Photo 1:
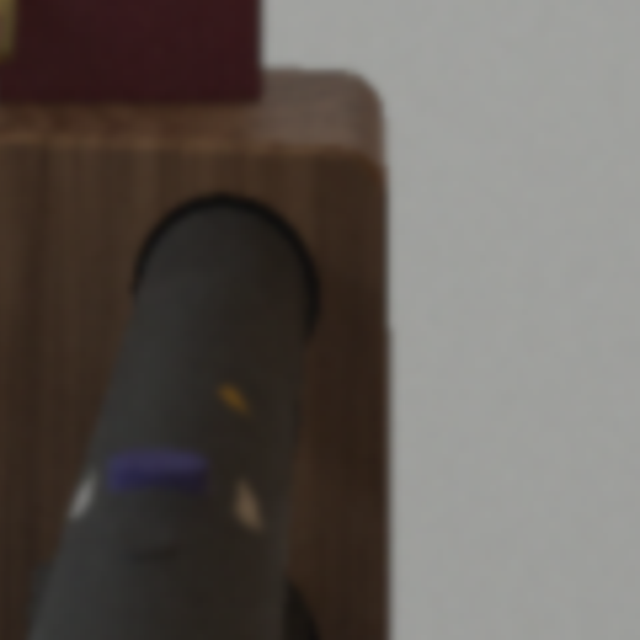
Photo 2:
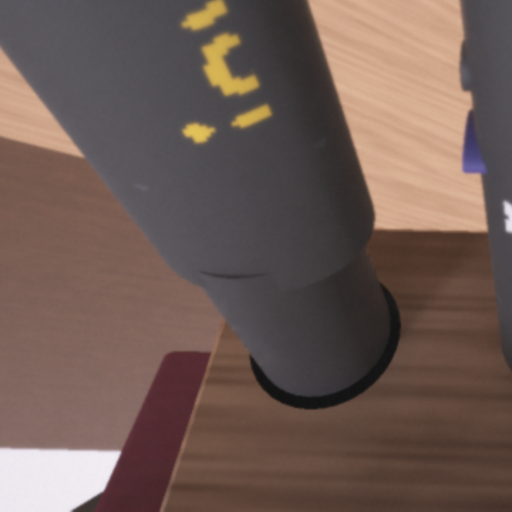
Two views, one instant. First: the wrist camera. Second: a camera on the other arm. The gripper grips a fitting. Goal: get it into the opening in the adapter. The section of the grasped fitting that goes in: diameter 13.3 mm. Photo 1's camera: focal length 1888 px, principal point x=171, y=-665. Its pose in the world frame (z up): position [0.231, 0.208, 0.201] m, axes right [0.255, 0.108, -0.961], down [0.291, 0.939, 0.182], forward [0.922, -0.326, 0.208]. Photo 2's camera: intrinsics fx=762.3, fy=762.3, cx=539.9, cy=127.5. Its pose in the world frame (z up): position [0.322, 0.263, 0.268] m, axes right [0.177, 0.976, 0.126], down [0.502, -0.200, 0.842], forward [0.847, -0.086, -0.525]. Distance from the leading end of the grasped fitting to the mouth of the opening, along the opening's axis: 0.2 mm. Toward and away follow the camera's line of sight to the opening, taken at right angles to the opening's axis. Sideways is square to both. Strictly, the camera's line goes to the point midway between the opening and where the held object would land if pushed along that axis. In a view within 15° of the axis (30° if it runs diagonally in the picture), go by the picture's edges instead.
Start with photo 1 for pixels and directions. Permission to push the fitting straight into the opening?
Yes. It's lined up and straight, so push it straight in.
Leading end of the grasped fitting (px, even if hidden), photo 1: x=225, y=293
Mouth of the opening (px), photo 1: x=225, y=291
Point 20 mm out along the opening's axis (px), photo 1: x=205, y=396
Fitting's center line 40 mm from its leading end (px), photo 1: x=179, y=538
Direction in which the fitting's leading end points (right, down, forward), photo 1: [0.10, 0.14, 0.99]
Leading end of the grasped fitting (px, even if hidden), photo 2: x=325, y=333
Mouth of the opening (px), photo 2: x=325, y=334
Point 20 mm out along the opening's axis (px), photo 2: x=269, y=228
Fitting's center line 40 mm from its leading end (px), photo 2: x=175, y=48
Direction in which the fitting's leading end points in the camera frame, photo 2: [0.01, 0.64, 0.77]
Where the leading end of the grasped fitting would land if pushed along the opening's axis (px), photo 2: x=326, y=334
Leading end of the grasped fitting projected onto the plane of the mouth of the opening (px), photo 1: x=225, y=292
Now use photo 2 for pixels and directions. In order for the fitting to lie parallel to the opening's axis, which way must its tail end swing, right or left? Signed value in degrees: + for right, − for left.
0
